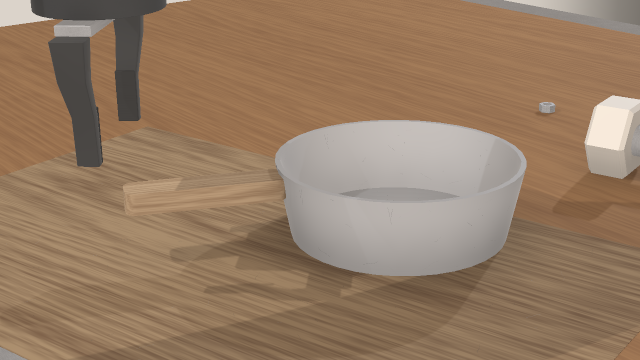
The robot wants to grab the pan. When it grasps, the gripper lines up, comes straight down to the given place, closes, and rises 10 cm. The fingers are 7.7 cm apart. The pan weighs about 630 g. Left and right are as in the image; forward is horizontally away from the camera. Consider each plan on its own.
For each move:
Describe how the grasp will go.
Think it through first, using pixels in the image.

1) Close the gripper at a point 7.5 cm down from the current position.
Open fingertips: [103, 283] and [136, 230]
Their height above the table: 0.8 cm
Way in: clear.
The fingers overlap it by 3.9 cm from their tips.
They meet a corner or a slope.
That's too steep for friction to hold.
Answer: It slips out as the fingers close.

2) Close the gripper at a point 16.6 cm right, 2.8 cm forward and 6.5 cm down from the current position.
Open fingertips: [385, 245] and [387, 199]
Their height above the table: 1.8 cm
Way in: a finger hits the pan at [376, 207].
Answer: A finger hits the pan on the way in.
